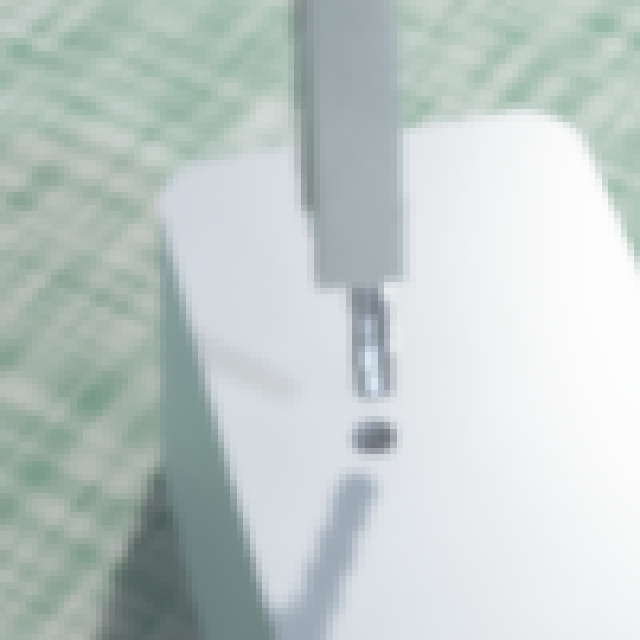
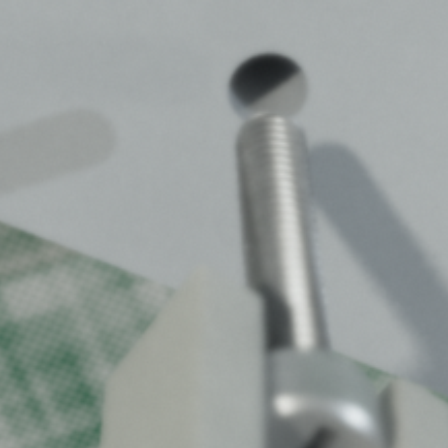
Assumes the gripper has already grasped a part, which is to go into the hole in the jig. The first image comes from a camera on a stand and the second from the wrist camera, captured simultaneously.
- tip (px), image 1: (374, 387)
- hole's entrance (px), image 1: (374, 437)
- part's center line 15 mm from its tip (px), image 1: (369, 297)
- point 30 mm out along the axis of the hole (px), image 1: (380, 257)
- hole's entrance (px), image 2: (268, 90)
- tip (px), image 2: (270, 140)
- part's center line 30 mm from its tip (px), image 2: (298, 426)
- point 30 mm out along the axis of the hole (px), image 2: (317, 332)
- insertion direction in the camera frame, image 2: [-0.13, -0.68, 0.72]
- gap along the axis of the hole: 0.0077 m
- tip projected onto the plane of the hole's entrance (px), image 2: (259, 86)
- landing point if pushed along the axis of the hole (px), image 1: (372, 433)

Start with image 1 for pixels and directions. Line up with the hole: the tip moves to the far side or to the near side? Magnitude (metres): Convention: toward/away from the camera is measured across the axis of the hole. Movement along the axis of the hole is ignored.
near side, 0.0007 m

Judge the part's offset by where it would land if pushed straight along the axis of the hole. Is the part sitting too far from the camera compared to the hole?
Yes
